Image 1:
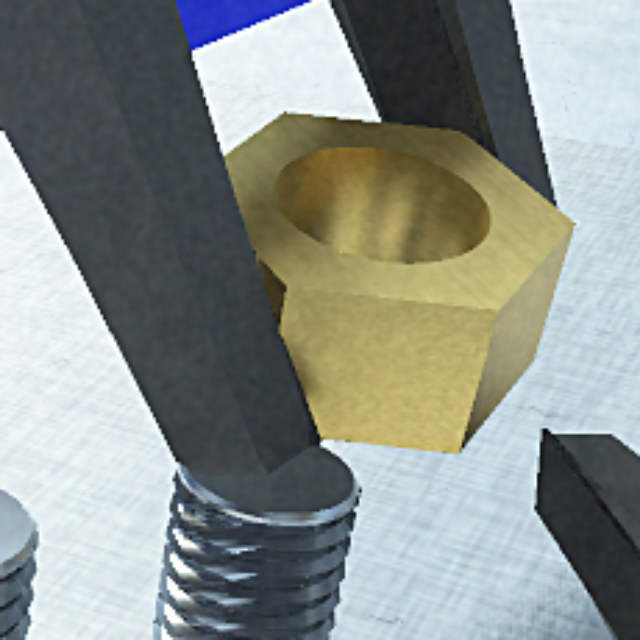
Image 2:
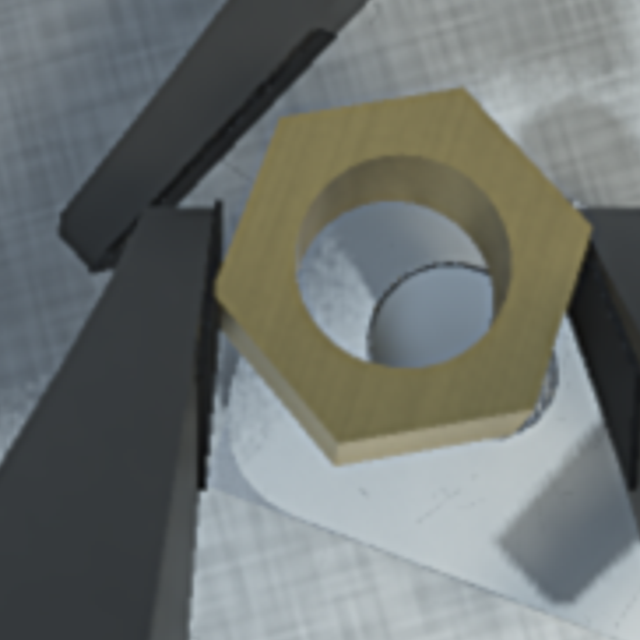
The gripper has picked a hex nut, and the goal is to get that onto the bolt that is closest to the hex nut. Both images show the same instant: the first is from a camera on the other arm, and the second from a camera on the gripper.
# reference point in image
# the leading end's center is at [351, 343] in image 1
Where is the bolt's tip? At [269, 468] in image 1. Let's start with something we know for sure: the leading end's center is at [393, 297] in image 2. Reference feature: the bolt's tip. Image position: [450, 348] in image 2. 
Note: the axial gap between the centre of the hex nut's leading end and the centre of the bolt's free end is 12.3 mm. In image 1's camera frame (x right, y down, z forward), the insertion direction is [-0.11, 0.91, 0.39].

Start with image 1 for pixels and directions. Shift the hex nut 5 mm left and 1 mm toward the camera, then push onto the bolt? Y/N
No. Swing the hex nut's tail end 13° away from the camera, pivoting on its leading end. Then make that move, and slide it straight on.
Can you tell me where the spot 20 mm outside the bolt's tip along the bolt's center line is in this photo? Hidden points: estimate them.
[306, 249]
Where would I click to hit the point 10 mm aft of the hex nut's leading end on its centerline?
[373, 241]
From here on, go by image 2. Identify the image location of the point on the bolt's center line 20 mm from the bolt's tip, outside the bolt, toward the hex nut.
[426, 334]
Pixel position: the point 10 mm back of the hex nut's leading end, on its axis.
[400, 270]
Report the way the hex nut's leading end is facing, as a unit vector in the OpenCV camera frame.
[0.00, 0.34, 0.94]
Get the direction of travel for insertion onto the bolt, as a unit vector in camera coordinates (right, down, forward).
[0.18, 0.21, 0.96]
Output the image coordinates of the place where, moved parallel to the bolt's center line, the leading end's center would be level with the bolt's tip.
[410, 308]
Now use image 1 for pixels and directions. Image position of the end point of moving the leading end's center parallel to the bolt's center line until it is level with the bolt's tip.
[327, 474]
